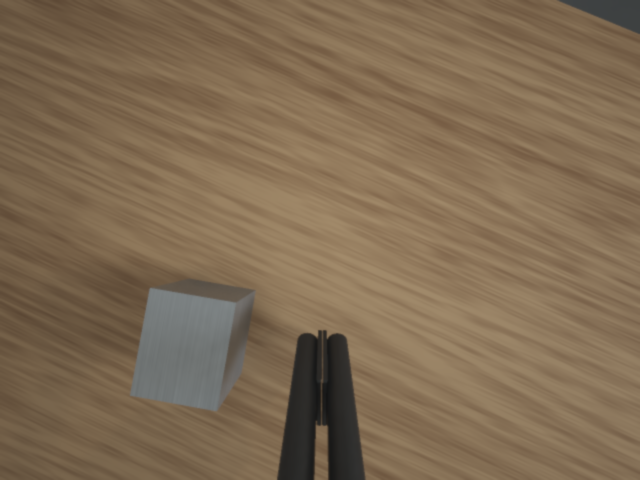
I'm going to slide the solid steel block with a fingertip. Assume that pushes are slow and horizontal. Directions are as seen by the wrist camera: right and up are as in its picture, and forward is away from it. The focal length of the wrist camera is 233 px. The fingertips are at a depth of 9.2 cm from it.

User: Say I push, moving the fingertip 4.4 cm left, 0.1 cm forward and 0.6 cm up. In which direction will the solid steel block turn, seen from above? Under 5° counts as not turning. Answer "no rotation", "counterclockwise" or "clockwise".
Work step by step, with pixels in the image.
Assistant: The push goes from (322, 349) to (210, 333).
In the image, it goes mostly left.
The center of mass is at (201, 335). Projected to the push's height, it's at (191, 342).
The push's line passes above the center of mass.
Pushing left, above the center of mass, turns it counterclockwise.
Answer: counterclockwise

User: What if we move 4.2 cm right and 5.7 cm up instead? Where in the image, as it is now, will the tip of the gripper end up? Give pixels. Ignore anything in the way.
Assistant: (428, 205)
